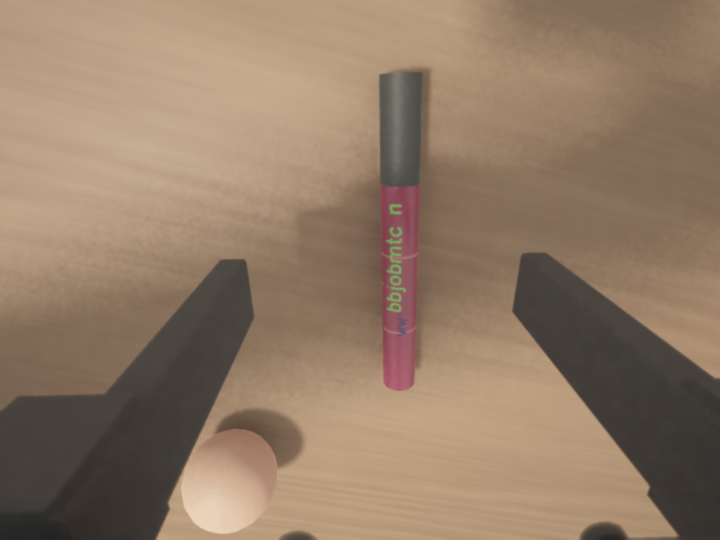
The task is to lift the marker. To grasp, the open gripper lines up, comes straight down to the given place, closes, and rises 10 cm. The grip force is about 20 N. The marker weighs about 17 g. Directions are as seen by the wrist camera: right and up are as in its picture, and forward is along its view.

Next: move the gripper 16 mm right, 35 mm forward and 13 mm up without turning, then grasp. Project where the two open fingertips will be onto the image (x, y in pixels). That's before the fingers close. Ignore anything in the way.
[310, 256] and [520, 251]

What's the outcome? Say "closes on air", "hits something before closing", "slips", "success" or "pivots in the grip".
success
